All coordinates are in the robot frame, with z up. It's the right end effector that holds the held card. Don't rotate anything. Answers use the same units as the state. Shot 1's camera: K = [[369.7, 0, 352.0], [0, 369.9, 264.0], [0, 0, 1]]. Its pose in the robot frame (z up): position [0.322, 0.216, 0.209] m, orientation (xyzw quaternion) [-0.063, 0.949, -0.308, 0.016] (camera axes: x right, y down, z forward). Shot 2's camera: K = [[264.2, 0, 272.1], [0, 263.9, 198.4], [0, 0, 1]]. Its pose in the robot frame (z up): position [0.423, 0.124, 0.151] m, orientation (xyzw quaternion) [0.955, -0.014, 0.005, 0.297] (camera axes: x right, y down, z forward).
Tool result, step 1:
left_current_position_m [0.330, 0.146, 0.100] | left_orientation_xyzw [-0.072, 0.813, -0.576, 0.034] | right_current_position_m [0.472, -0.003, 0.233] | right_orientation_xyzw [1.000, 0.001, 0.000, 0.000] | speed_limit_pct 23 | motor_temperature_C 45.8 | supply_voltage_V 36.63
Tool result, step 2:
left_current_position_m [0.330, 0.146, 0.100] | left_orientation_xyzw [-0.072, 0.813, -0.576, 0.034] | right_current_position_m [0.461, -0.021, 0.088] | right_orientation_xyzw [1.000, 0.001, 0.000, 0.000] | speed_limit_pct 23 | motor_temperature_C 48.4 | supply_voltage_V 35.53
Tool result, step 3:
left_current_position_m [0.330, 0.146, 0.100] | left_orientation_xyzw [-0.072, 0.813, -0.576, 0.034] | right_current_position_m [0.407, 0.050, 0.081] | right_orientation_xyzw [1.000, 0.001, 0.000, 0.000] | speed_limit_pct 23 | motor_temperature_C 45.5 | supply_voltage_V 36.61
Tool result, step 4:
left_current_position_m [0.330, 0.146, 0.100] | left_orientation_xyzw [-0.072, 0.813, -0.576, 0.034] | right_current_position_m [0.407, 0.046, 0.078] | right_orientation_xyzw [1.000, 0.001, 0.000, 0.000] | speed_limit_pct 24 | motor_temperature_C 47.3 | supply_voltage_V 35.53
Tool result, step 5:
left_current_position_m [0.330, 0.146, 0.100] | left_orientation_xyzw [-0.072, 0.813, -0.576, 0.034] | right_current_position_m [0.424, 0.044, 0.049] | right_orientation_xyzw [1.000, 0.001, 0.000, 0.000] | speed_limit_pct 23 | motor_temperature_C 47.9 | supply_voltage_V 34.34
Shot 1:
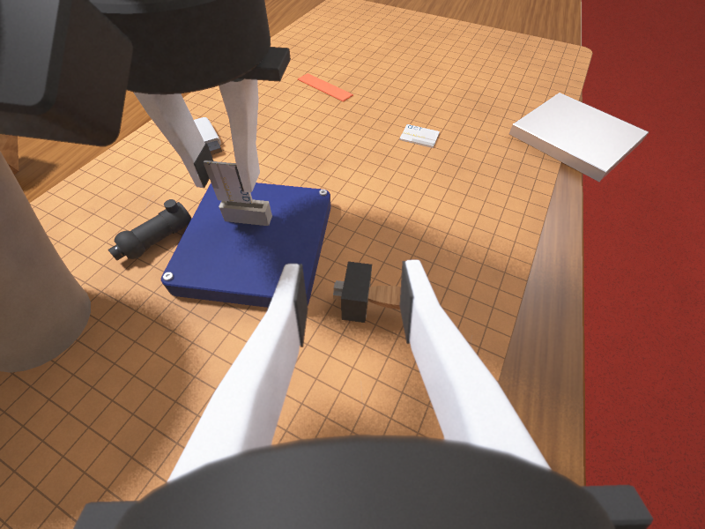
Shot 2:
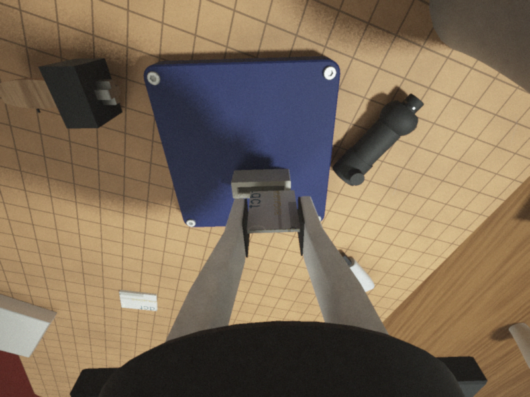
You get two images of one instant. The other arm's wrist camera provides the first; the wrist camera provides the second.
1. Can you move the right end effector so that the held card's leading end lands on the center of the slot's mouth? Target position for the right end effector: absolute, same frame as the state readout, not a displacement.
[0.418, 0.045, 0.048]

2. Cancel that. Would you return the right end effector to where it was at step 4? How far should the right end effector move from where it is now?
[-0.017, 0.002, 0.029]

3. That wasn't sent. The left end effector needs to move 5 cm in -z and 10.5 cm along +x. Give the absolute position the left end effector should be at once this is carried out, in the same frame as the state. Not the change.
[0.435, 0.146, 0.050]

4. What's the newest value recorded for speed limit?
23%
